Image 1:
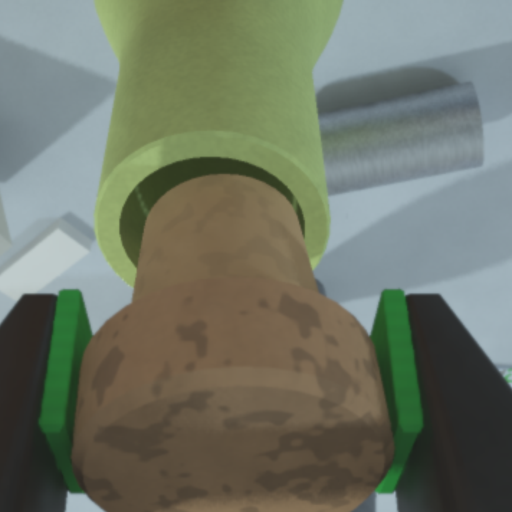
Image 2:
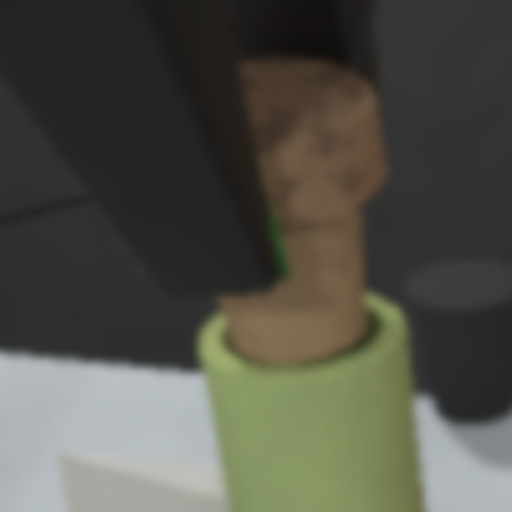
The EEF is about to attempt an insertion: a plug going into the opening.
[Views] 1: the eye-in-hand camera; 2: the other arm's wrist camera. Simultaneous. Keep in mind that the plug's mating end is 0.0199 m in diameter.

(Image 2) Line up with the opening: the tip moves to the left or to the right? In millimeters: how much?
right, 0.4 mm
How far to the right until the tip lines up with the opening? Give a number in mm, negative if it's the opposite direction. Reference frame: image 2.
0.4
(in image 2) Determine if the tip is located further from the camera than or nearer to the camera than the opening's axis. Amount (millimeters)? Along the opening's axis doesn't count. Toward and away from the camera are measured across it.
nearer, 1.0 mm
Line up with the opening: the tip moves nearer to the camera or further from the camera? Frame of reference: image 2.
further
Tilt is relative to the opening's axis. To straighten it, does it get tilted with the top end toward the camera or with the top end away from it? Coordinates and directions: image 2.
Top away
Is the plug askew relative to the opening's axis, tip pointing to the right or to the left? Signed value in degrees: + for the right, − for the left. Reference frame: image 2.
2
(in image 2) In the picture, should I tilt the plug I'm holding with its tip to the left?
Yes
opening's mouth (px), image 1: (212, 234)
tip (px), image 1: (222, 237)
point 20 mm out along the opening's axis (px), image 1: (209, 373)
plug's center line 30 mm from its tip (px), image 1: (233, 470)
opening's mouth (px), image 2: (302, 330)
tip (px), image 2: (298, 330)
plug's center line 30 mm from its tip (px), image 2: (257, 105)
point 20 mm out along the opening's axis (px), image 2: (280, 182)
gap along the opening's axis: 0.5 mm
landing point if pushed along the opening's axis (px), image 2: (299, 333)
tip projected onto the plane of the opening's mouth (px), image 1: (222, 233)
